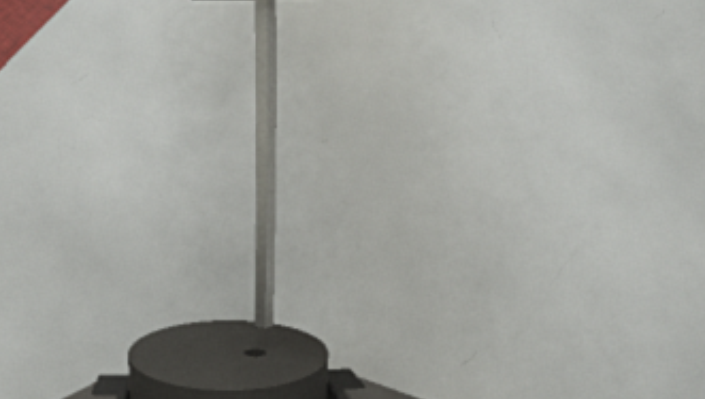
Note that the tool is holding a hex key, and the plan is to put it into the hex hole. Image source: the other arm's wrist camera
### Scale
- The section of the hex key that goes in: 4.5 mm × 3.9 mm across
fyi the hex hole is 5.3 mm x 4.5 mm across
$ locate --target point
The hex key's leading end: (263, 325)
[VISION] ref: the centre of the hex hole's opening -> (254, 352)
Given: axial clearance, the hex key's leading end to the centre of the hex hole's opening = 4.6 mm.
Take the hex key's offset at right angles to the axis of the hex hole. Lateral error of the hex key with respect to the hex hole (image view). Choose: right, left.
Right

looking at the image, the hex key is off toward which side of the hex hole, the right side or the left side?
the right side

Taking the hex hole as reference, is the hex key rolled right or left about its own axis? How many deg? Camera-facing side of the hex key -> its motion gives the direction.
Unclear from this view: somewhere between 13 deg left and 34 deg right. I'd look again from closer, or from another side.

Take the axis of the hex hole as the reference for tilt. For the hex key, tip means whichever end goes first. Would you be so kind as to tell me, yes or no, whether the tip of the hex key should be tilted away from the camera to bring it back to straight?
No

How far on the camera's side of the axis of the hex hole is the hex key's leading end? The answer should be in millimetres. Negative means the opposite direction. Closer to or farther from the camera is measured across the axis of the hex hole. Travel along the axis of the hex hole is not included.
-4.8

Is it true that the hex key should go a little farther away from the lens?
No
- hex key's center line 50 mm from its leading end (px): (265, 90)
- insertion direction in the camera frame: [0.01, 0.99, 0.10]
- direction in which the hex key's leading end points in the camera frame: [0.01, 0.98, 0.21]
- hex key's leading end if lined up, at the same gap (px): (255, 332)
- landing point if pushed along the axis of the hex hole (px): (263, 345)
